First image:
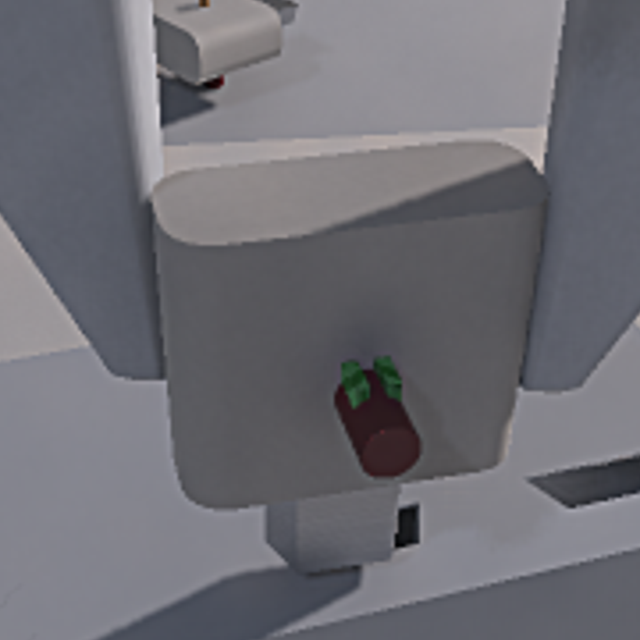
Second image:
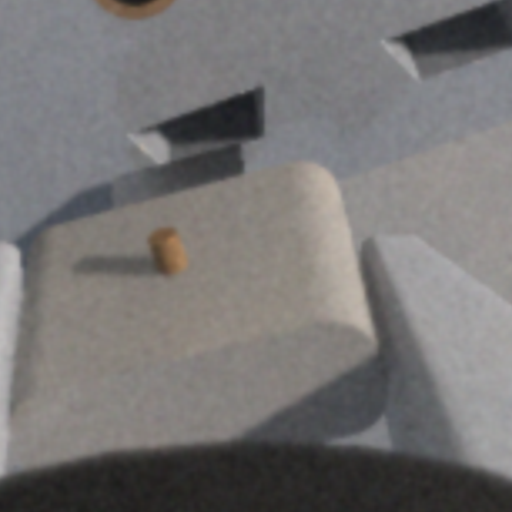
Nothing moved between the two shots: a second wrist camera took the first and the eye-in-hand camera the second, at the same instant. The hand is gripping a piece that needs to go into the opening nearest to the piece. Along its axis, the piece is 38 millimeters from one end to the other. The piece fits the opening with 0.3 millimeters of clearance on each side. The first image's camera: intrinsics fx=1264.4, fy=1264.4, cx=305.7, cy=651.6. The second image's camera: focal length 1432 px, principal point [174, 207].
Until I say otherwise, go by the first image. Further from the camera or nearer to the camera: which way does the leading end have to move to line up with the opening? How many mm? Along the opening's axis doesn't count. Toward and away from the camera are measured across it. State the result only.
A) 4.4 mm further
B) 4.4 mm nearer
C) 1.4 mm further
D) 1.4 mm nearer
A
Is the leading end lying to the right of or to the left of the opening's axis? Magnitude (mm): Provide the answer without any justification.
left, 2.3 mm
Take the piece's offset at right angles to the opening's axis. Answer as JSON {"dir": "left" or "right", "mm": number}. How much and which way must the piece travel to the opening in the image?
{"dir": "right", "mm": 2.3}
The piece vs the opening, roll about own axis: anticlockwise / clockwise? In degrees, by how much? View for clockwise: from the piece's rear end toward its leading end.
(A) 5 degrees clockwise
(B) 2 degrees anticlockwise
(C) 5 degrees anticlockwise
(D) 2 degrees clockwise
A
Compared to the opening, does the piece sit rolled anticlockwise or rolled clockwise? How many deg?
clockwise, 5 degrees
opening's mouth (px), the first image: [361, 535]
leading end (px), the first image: [337, 551]
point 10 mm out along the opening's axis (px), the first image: [365, 459]
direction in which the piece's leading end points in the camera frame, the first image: [-0.01, 0.68, 0.73]
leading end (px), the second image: [183, 178]
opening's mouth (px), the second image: [205, 133]
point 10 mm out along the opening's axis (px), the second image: [210, 182]
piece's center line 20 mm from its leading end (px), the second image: [190, 287]
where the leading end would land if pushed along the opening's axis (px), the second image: [183, 170]
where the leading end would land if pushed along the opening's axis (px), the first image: [337, 563]
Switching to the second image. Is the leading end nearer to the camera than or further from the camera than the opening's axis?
further
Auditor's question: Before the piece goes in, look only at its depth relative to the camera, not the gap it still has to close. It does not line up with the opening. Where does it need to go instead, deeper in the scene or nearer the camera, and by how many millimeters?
Nearer the camera, 4.2 mm
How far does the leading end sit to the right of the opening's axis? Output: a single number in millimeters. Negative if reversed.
-2.7
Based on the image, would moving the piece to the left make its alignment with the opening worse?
Yes
